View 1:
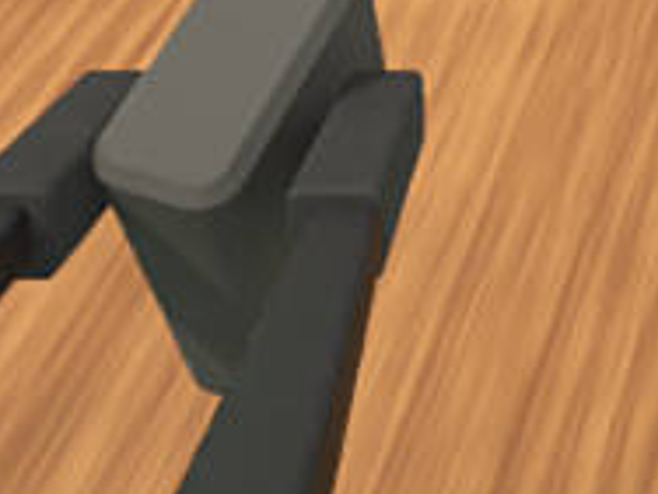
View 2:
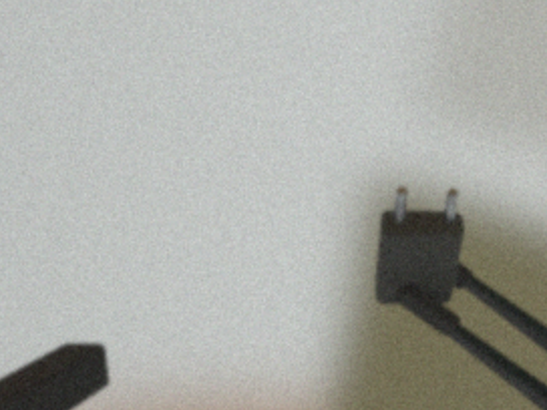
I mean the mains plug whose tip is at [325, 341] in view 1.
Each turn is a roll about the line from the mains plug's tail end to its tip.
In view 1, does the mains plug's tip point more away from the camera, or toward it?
away
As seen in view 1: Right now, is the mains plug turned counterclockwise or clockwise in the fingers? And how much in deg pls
clockwise, 18°
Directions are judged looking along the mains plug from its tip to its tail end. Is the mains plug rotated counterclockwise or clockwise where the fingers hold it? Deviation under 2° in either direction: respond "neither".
counterclockwise
